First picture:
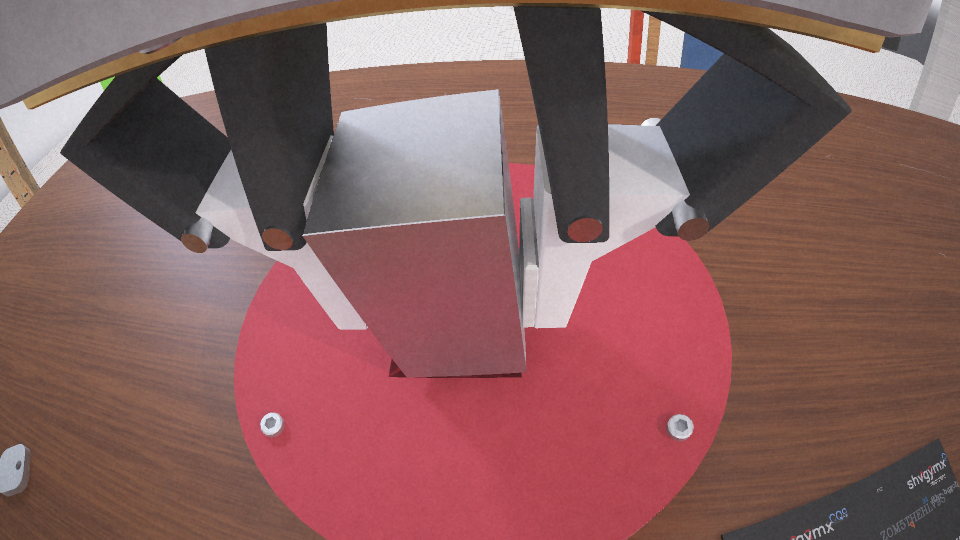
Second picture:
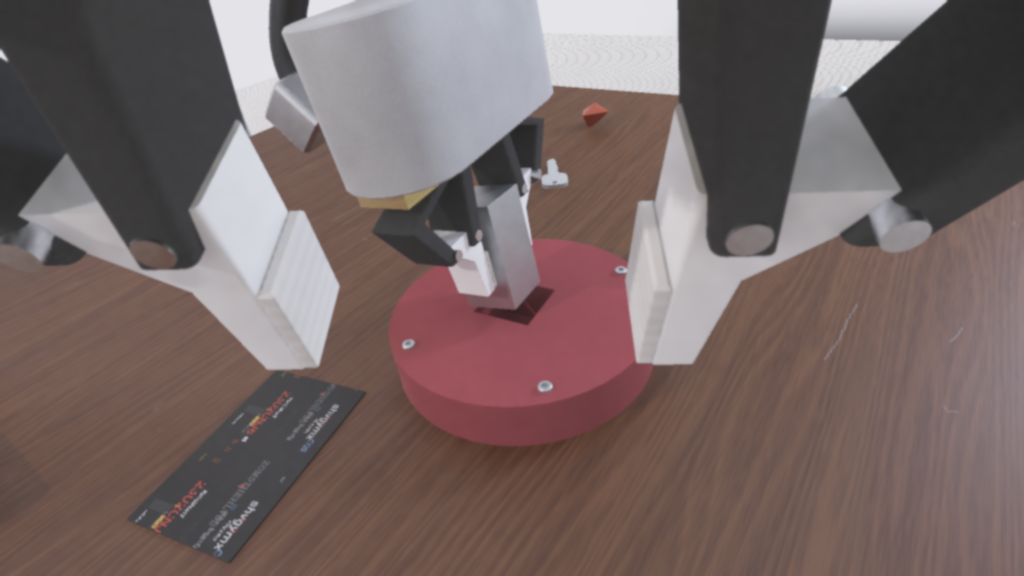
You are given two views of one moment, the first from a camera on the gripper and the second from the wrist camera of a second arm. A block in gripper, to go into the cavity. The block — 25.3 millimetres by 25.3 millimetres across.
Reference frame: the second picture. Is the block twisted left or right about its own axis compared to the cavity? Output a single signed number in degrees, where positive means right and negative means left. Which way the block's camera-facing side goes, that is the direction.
1

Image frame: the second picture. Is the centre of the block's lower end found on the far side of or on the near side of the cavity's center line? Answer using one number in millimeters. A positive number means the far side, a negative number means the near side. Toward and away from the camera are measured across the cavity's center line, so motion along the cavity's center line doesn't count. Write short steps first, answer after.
The second picture: bottom at [505, 293], cavity at [514, 300]
The first picture: bottom at [466, 321], cavity at [458, 324]
Let g be the gap along the axis, d the offset away from the second picture's camera, and s the offset to the right in the second picture
s ≈ -4.1 mm
In the second picture it looks 3.8 mm out along the axis: 0.81 g + 0.59 d + 0.01 s = 3.8
In the first picture it looks 1.9 mm across the axis (right is positive): -0.93 d - 0.37 s = 1.9
Solving: g = 5.0 mm, d = -0.4 mm
So: -0.4

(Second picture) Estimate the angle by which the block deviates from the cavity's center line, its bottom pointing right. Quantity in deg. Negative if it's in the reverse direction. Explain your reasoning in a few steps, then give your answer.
Bottom at [505, 293]
30 mm back along its center line: [489, 236]
If it were straight, that would be at [497, 239]
The difference has a component of 7.7 px left
At about 2.25 px/mm, that's 7.7 / 2.25 = 3.4 mm
Its rear end leans asin(3.4 / 30) = 7° that way, so its bottom points right
So: 7

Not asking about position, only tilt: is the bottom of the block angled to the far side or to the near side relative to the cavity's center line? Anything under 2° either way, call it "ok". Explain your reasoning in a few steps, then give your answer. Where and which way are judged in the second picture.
If it were straight, the block would be seen about 54° from end-on
It's seen about 63° from end-on
Its rear end leans 63 - 54 = 9° to the far side, so its bottom points to the near side
So: Near side

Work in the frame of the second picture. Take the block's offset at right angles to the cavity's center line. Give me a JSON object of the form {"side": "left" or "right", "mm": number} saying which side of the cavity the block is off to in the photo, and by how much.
{"side": "left", "mm": 4.1}

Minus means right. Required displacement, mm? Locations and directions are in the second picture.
-4.1 mm

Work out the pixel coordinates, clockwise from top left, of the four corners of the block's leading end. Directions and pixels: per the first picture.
[415, 277], [521, 269], [526, 372], [406, 377]

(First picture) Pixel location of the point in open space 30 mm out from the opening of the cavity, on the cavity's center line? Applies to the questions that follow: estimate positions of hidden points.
[440, 226]

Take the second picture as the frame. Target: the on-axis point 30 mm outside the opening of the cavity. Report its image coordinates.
[507, 247]

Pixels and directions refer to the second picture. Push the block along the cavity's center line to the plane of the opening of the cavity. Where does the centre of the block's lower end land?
[506, 302]

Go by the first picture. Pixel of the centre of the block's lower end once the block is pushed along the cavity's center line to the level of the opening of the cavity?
[468, 335]

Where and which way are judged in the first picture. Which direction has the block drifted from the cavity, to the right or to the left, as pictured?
It has drifted to the right.

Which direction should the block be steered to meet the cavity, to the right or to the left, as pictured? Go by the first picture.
It should be steered to the left.
